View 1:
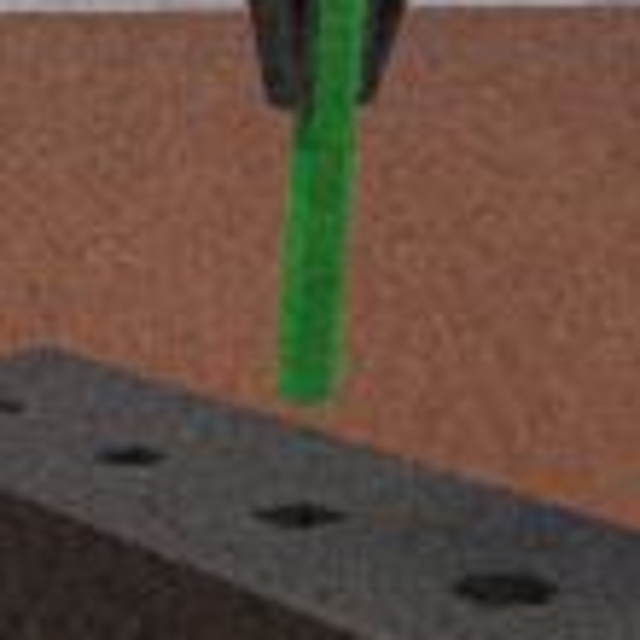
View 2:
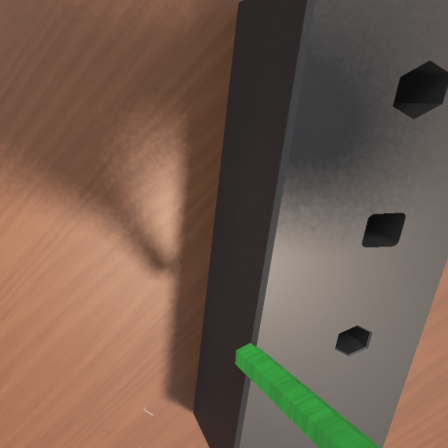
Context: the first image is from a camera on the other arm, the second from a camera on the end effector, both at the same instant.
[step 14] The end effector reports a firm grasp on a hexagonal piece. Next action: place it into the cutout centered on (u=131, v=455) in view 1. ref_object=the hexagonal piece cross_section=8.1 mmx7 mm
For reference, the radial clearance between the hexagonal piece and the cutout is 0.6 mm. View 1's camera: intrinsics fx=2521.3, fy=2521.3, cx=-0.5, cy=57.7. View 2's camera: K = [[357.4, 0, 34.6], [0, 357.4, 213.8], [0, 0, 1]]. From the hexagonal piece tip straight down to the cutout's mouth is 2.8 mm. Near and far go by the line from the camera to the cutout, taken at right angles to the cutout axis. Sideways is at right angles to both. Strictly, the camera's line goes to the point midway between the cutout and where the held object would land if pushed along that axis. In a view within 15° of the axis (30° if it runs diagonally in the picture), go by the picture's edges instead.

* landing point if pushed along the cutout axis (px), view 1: (306, 415)
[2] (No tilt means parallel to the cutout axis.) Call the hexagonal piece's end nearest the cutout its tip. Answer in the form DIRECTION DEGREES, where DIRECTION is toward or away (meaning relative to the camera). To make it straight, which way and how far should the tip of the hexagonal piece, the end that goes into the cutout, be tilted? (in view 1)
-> toward 9
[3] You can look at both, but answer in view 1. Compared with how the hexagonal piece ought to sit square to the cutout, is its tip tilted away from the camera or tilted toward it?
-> Away from the camera
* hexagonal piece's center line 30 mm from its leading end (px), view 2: (344, 443)
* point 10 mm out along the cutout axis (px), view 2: (386, 367)
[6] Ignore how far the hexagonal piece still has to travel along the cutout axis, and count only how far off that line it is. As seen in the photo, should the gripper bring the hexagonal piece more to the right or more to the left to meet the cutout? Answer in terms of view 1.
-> It should bring it more to the left.
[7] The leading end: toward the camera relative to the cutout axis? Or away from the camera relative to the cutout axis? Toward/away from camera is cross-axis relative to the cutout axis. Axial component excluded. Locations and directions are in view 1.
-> away
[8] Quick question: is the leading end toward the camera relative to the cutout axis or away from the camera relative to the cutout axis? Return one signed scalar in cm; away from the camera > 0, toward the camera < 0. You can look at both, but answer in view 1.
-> 1.94
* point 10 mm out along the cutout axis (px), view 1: (130, 375)
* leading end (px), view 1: (305, 394)
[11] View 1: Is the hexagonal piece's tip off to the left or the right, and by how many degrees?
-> The left, 4°
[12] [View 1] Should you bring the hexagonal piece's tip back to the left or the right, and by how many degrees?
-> The right, 4°
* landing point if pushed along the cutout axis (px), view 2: (243, 350)
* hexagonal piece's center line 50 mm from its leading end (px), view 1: (331, 24)
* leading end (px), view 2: (248, 357)
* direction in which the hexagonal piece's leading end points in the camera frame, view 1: [-0.03, 0.96, 0.27]
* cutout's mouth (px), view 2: (353, 341)
